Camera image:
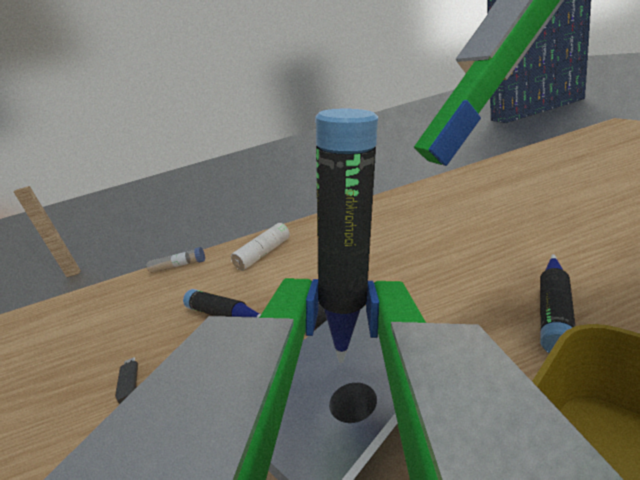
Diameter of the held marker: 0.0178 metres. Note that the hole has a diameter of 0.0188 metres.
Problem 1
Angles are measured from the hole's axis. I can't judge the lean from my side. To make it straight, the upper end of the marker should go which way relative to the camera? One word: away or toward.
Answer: away
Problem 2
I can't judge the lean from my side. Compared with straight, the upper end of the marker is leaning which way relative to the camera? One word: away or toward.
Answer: toward
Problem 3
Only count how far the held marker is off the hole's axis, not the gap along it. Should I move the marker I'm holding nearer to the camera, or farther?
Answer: I should move it nearer.
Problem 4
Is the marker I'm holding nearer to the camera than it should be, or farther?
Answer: It's farther than it should be.
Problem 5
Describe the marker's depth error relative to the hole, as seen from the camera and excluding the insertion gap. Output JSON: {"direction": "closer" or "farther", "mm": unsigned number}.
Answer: {"direction": "farther", "mm": 12.3}
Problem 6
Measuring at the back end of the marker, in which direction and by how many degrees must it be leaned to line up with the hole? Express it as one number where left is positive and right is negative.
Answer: +13°
